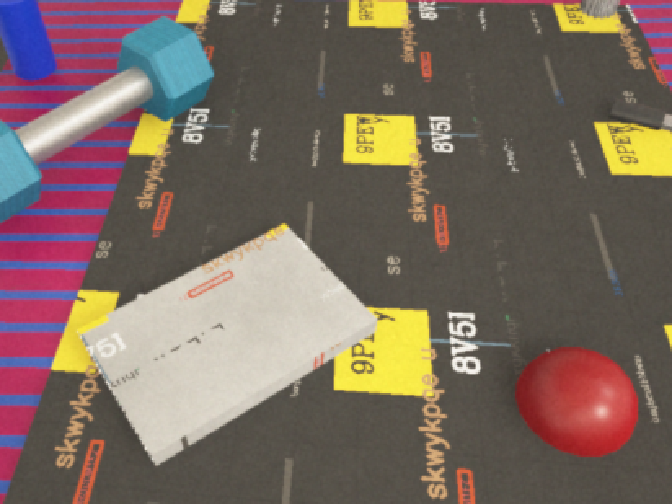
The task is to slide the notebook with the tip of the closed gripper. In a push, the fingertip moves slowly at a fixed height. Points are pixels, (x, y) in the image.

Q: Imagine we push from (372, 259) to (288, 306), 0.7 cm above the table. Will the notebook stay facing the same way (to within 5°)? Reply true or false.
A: true
